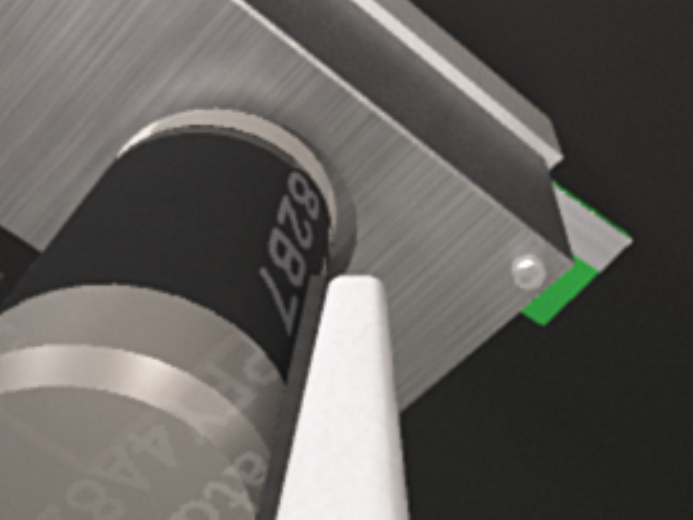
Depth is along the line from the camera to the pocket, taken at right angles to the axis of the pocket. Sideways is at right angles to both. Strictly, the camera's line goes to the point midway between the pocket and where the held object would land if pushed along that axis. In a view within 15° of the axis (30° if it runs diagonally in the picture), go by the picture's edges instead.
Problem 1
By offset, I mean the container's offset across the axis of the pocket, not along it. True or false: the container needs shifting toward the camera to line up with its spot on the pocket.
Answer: False
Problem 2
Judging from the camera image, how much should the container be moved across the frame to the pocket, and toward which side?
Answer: 2.1 mm toward the right
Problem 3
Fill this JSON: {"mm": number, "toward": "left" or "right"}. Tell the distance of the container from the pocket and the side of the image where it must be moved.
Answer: {"mm": 2.1, "toward": "right"}
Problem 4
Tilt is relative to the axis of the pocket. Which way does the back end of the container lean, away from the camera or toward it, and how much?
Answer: Toward the camera, 2 degrees.
